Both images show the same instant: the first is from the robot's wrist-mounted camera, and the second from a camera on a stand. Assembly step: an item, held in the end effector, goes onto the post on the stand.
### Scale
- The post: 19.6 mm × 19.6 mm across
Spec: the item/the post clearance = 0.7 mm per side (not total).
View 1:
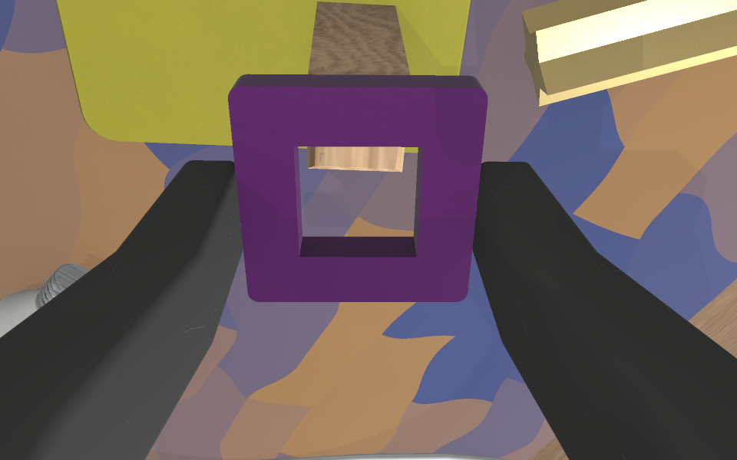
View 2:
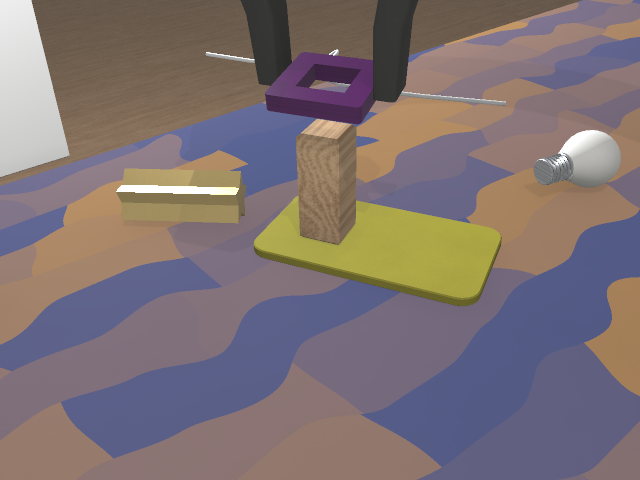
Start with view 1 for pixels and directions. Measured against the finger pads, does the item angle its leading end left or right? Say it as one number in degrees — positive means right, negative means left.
0
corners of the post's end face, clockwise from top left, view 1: [315, 89], [403, 93], [395, 168], [314, 165]
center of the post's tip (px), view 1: [357, 131]

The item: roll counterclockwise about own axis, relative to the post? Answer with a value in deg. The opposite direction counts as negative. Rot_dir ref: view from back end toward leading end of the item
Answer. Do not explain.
+3

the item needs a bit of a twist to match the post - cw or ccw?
cw
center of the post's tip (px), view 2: [326, 128]
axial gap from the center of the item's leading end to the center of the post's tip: 14 mm
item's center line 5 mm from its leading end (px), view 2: [329, 83]
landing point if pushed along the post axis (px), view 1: [357, 149]
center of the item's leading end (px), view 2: [329, 94]

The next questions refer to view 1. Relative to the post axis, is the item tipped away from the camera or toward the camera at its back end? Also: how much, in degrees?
toward, 7 degrees

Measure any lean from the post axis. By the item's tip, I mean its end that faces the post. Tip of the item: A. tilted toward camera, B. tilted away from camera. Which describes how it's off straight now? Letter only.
B
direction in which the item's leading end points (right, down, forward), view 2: [0.05, 0.76, 0.64]

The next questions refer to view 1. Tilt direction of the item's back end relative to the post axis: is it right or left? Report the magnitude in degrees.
left, 1 degree
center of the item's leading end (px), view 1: [358, 186]
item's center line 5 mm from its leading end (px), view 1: [358, 198]
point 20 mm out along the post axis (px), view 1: [359, 185]
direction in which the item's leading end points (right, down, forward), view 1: [-0.01, -0.48, 0.88]
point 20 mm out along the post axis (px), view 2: [325, 82]
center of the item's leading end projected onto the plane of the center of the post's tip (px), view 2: [330, 125]

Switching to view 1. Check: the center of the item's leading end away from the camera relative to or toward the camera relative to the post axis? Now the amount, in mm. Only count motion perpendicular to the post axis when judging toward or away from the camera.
away, 4 mm

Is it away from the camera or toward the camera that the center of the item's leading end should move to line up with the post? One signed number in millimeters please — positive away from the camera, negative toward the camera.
-4
